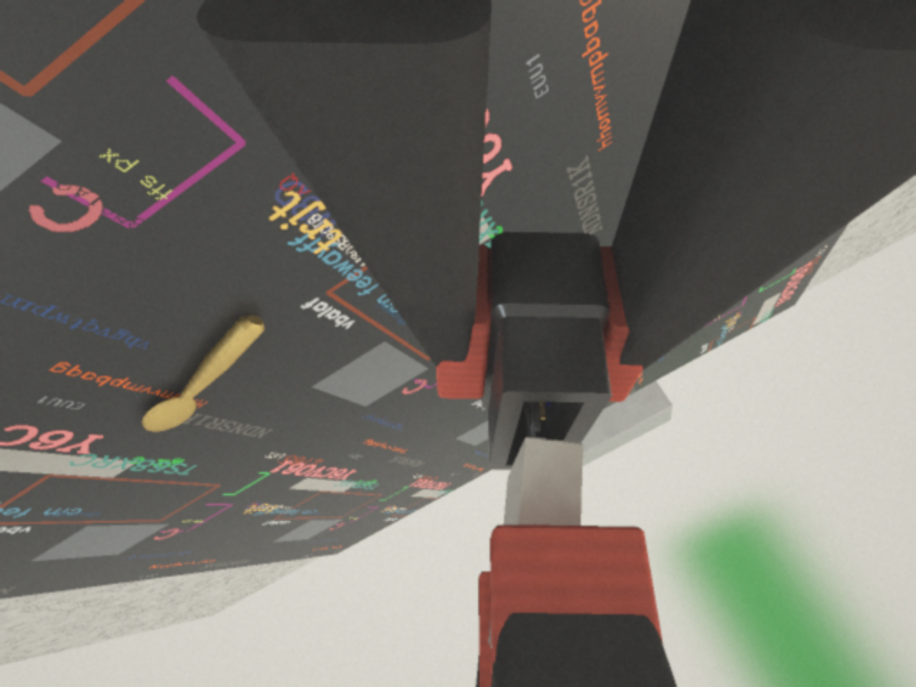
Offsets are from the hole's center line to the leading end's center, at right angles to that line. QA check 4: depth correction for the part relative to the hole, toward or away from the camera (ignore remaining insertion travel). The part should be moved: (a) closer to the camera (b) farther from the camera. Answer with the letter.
a

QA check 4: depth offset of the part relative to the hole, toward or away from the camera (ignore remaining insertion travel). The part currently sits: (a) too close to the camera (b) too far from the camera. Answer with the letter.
b

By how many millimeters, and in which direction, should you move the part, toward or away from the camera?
2.1 mm toward the camera

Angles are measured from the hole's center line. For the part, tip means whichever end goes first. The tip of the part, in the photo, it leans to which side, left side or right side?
right

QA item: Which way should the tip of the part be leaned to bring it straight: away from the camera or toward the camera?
The tip should be leaned 4° away from the camera.

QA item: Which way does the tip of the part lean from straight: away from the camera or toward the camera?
The tip leans 4° toward the camera.
